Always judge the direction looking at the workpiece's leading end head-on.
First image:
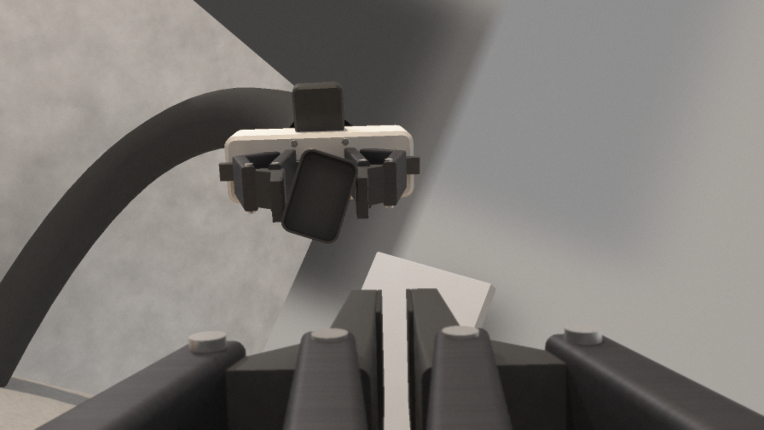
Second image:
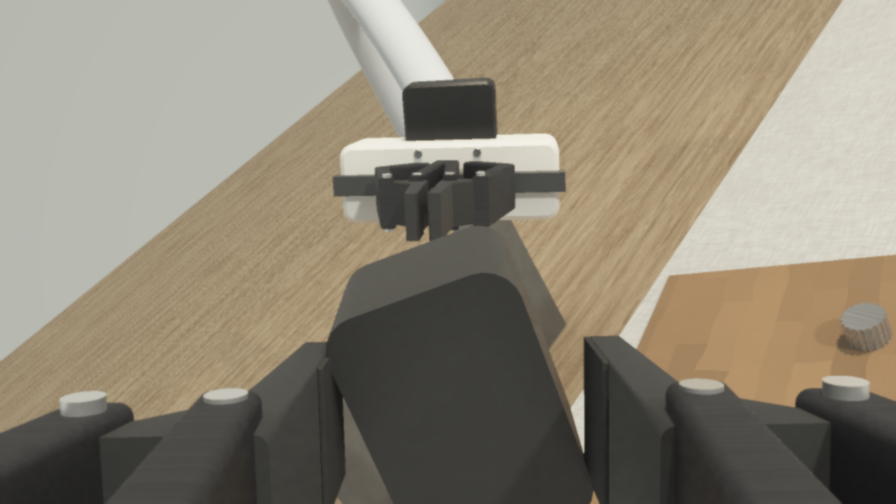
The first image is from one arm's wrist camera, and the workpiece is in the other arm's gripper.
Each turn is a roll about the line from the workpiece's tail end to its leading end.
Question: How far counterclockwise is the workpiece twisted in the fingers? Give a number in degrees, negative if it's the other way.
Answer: -20

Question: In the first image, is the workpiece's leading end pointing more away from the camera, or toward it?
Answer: Toward

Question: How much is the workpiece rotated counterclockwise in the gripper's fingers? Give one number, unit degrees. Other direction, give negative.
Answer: -20
